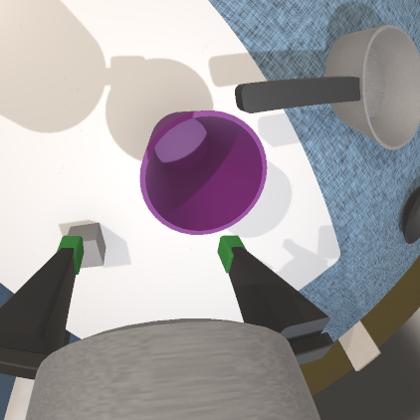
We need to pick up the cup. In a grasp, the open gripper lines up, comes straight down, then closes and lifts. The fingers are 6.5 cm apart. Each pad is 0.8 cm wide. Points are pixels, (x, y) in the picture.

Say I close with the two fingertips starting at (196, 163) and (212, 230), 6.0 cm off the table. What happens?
It's held firmly, and lifts cleanly.
